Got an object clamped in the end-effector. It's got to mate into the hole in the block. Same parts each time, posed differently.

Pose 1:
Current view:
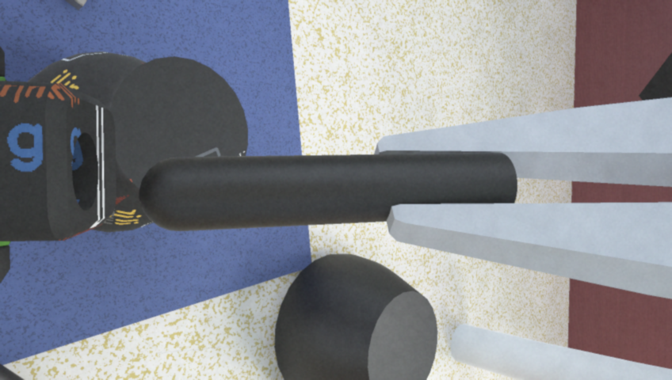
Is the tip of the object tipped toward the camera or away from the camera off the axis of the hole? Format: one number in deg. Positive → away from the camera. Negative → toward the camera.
-2

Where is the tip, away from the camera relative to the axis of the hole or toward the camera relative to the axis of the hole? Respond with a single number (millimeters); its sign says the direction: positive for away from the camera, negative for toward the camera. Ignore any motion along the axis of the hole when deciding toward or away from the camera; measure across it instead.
-2.5

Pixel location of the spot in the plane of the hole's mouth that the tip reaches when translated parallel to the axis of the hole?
(81, 195)

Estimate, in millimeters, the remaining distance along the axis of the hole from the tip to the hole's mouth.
9.1 mm

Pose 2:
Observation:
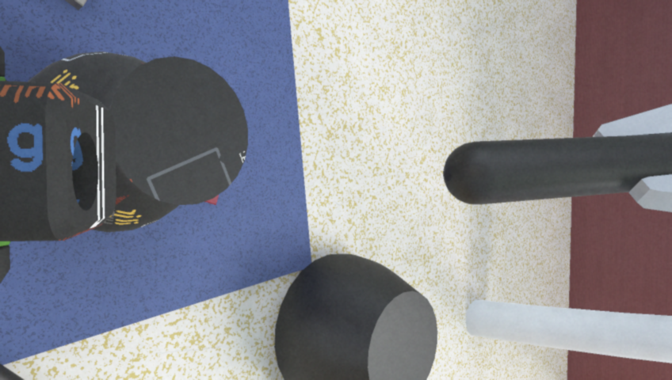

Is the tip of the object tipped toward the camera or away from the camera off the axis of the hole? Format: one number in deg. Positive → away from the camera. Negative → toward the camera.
-7

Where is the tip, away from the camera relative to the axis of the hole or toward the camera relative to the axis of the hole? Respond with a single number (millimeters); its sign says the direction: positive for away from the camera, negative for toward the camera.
0.2

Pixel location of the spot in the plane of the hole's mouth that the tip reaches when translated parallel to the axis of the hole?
(86, 170)

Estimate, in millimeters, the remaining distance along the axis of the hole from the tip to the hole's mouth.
65.2 mm

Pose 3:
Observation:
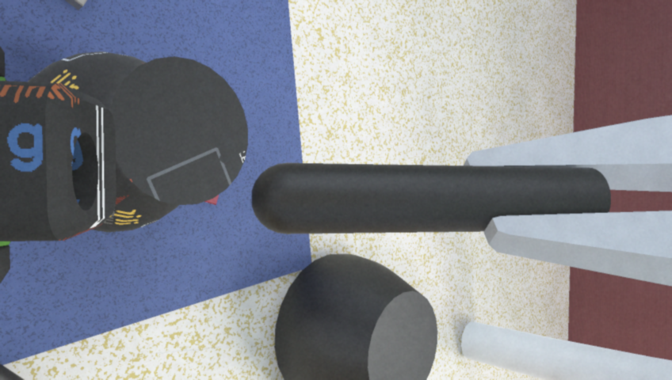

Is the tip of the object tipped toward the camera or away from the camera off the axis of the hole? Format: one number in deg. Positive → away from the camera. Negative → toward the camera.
0

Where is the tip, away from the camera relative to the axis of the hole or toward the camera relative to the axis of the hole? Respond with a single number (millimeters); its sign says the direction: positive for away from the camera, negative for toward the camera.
-2.4

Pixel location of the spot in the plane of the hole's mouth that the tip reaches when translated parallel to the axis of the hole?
(81, 198)

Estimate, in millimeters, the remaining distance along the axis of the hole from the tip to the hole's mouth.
27.4 mm

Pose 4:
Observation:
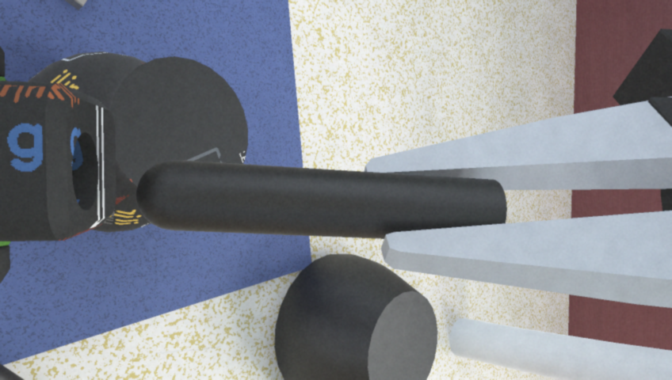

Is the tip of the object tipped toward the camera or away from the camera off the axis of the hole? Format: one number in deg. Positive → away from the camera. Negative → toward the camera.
2

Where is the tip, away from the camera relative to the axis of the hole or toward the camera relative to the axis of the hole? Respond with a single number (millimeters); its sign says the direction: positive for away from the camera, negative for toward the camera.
2.4

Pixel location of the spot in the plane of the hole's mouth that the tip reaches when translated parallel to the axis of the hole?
(91, 193)

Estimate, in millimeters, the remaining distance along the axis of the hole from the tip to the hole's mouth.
7.7 mm

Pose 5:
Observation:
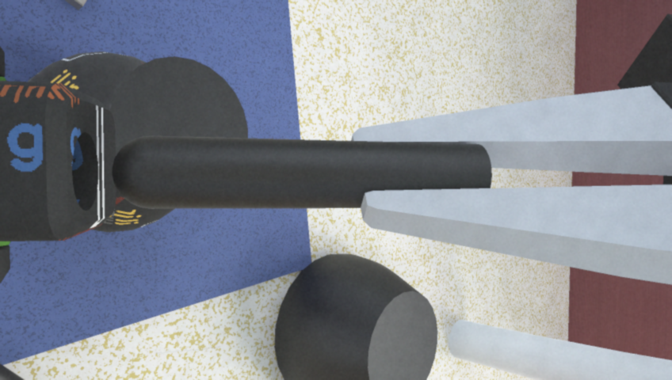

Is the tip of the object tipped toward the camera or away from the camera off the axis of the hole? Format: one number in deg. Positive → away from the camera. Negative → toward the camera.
0

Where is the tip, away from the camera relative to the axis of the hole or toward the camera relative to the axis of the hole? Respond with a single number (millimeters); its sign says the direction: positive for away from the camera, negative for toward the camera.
0.0

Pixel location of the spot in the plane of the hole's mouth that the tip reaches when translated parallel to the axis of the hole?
(86, 171)

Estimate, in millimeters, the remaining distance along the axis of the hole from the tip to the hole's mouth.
4.3 mm

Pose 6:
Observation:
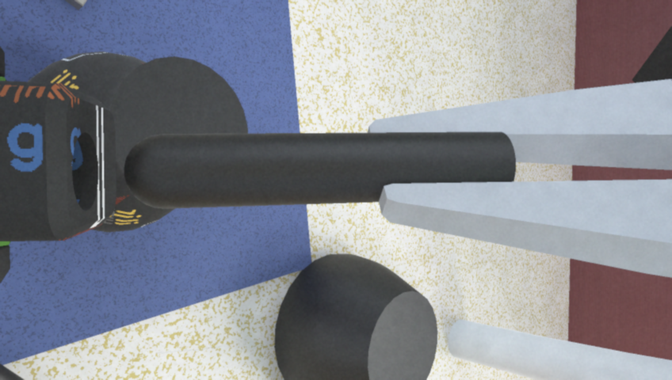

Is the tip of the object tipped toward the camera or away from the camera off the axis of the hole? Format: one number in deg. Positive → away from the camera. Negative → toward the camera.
2

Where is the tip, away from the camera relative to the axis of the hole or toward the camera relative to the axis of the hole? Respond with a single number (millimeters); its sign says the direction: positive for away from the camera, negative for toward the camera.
-2.2

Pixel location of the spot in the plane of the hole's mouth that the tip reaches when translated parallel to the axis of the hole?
(82, 171)

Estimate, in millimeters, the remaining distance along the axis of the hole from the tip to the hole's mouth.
6.8 mm

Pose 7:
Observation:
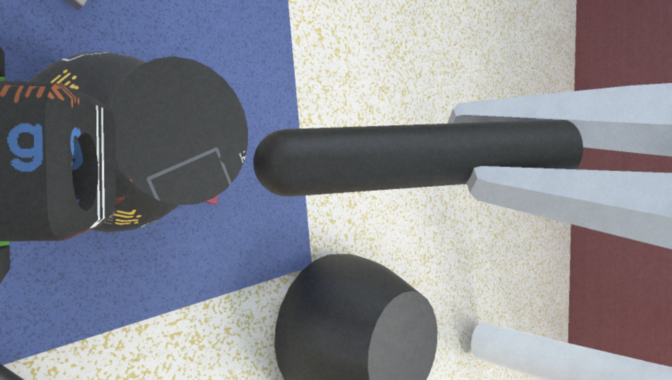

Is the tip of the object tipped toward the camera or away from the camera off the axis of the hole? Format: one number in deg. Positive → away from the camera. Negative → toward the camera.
-4

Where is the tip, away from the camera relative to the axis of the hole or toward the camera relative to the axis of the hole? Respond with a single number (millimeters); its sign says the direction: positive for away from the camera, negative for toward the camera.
1.4

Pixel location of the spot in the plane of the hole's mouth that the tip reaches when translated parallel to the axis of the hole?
(89, 162)

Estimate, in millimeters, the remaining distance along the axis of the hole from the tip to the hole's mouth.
27.8 mm

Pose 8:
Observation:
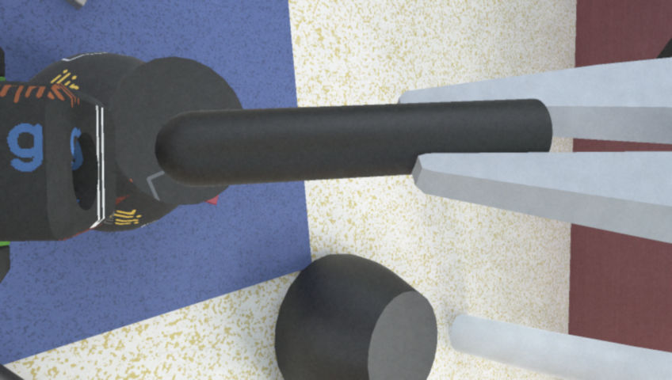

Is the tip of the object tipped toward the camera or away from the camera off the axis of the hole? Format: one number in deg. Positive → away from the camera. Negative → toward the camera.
3

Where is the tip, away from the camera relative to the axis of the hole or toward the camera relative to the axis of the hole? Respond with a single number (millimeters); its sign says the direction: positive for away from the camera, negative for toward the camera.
-4.0

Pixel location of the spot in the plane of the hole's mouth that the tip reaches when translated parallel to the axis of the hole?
(77, 149)

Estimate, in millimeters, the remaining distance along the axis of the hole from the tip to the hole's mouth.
12.0 mm
